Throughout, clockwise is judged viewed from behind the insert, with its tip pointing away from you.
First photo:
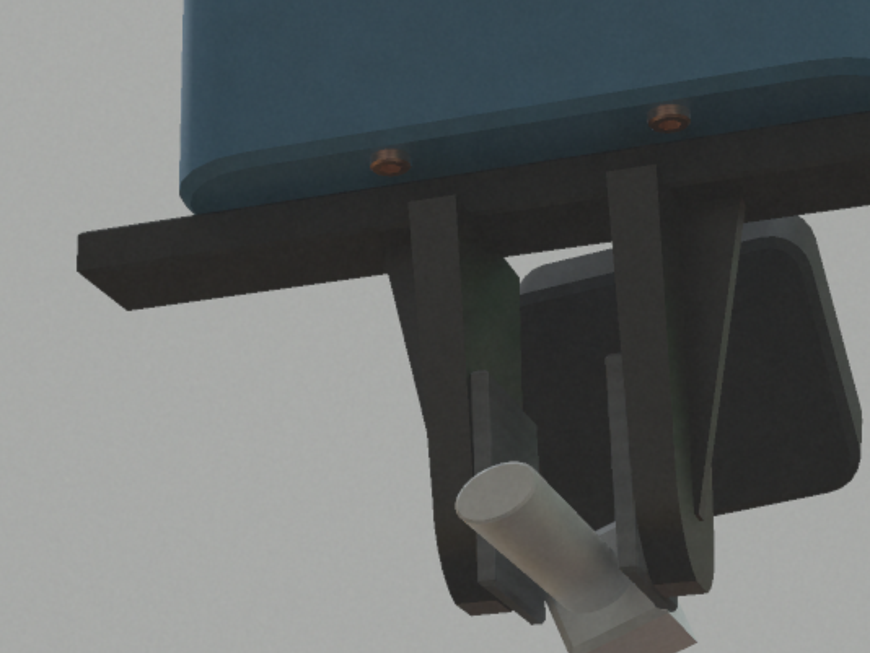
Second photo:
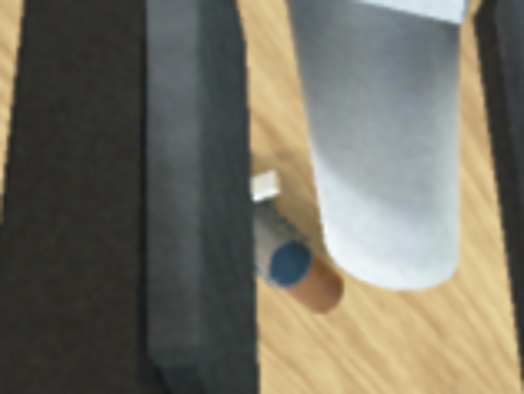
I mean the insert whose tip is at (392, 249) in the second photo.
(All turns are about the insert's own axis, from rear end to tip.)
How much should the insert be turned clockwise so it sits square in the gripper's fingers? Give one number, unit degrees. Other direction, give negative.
-21

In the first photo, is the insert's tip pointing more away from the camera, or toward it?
toward

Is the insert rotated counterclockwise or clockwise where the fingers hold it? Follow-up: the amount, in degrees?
clockwise, 21°
